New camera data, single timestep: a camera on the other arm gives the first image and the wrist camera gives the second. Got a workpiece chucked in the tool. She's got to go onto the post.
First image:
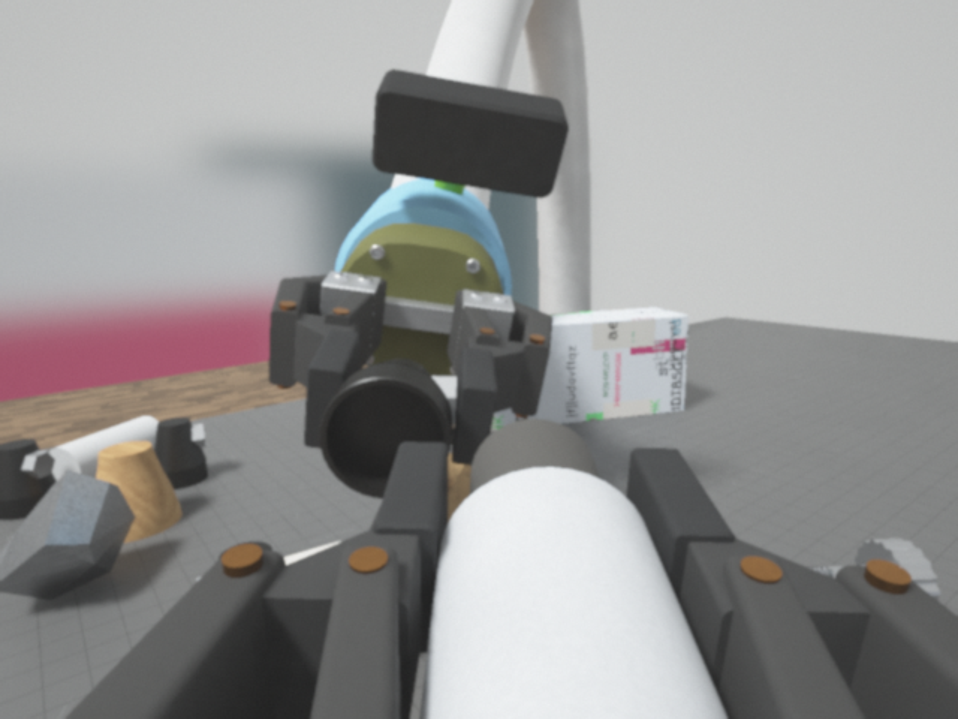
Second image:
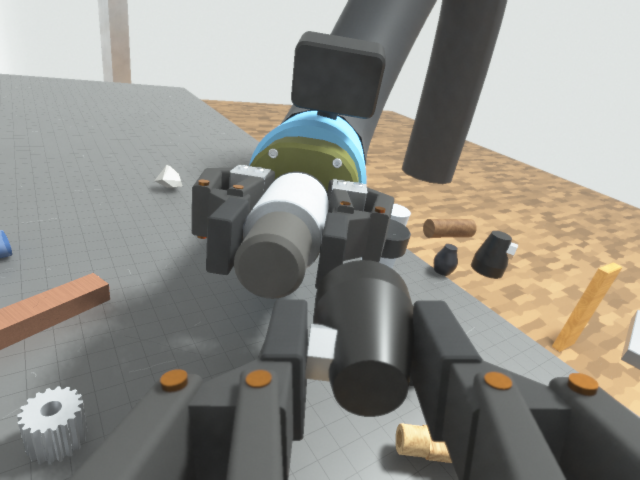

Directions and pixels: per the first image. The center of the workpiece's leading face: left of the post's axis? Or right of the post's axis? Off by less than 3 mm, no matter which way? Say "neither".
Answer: left
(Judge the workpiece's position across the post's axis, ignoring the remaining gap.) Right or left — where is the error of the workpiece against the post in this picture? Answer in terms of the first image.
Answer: Left
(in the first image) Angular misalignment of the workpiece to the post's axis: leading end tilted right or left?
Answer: right
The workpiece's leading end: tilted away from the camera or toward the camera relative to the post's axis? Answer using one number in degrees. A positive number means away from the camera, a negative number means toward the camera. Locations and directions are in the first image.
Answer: -3
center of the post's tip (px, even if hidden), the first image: (532, 471)
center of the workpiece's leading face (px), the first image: (385, 440)
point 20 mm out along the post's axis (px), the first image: (526, 428)
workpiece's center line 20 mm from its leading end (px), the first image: (395, 408)
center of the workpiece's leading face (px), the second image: (362, 301)
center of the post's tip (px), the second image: (268, 269)
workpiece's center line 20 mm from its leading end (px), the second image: (366, 343)
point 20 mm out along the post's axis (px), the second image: (255, 300)
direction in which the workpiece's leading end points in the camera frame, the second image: [0.04, -0.41, 0.91]
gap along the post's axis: 11.5 mm
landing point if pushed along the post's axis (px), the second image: (361, 283)
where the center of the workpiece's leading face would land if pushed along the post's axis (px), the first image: (375, 466)
